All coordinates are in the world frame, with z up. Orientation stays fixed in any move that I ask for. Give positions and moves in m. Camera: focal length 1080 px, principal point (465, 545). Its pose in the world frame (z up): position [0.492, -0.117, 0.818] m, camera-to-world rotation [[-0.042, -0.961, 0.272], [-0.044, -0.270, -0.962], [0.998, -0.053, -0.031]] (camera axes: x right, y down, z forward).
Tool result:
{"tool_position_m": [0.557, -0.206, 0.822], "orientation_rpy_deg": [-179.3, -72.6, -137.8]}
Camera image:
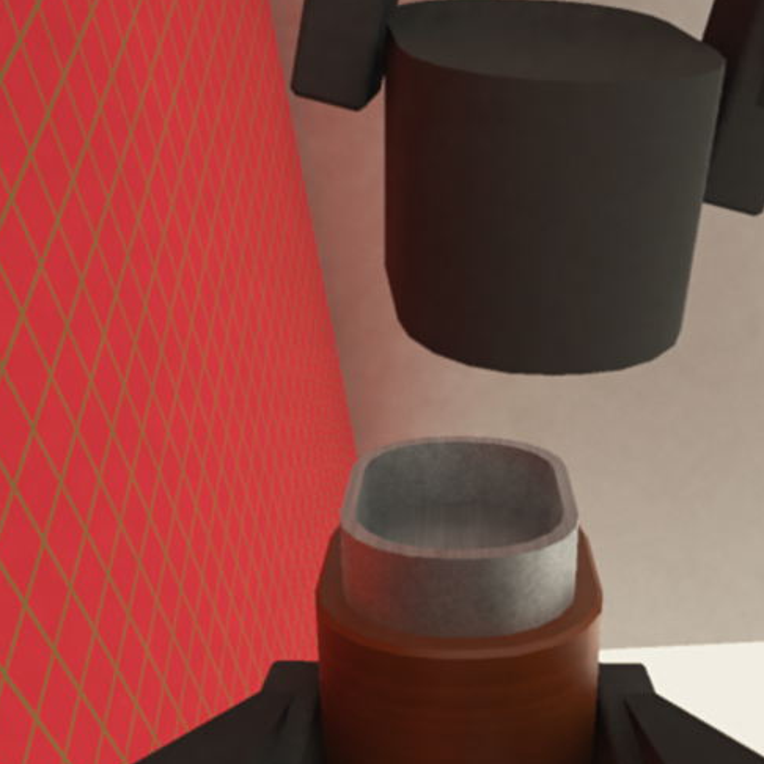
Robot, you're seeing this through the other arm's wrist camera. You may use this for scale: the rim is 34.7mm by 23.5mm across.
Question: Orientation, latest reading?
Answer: [-179.3, -72.6, -137.8]
